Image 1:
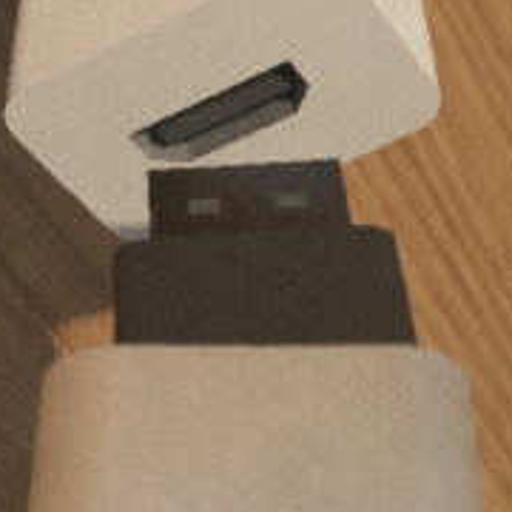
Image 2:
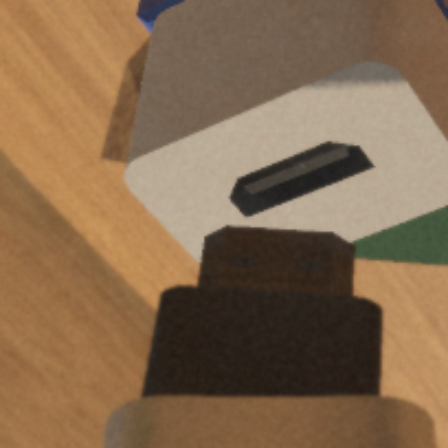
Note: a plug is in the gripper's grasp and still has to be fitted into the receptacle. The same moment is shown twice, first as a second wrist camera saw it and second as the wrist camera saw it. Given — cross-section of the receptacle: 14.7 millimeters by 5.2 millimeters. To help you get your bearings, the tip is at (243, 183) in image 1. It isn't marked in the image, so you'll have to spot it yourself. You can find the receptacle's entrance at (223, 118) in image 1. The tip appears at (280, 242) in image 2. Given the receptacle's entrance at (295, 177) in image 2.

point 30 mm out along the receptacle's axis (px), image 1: (235, 440)
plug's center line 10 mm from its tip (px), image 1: (255, 284)
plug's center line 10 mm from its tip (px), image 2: (270, 329)
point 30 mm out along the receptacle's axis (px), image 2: (286, 440)
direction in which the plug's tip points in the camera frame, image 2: [0.09, -0.61, 0.79]
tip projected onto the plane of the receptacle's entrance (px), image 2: (282, 182)
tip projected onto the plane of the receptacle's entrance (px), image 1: (239, 110)

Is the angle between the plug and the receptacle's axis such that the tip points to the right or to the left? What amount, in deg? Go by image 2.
3 degrees right

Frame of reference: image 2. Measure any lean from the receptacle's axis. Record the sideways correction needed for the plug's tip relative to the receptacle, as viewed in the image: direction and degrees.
Left, 3°

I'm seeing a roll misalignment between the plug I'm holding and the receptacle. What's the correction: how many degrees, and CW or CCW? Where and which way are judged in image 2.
31° CCW

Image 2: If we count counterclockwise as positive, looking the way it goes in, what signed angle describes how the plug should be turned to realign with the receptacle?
31°

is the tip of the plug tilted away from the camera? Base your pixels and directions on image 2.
no

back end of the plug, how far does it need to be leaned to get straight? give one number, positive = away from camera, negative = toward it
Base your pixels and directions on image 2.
-2°

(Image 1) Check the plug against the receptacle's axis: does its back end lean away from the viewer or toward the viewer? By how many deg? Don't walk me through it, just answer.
2 degrees toward

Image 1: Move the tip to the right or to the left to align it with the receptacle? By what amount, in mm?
1.3 mm left

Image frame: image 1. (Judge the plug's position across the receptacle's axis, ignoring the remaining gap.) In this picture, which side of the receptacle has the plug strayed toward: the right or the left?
It has strayed toward the right.

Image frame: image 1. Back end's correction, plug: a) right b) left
b
